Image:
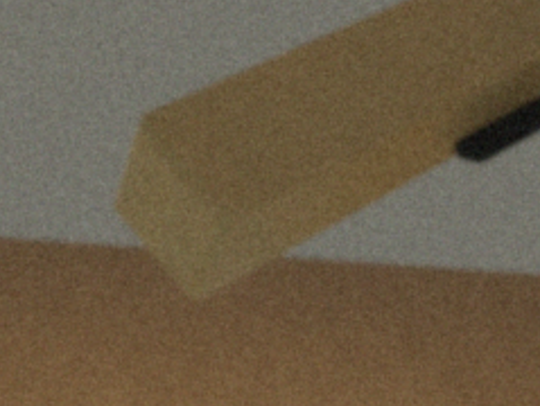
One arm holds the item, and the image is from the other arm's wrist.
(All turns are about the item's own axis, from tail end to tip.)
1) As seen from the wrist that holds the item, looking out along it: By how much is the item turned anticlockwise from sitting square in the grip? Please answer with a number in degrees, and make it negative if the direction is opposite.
-6
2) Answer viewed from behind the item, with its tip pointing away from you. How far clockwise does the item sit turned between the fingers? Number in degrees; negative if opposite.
6
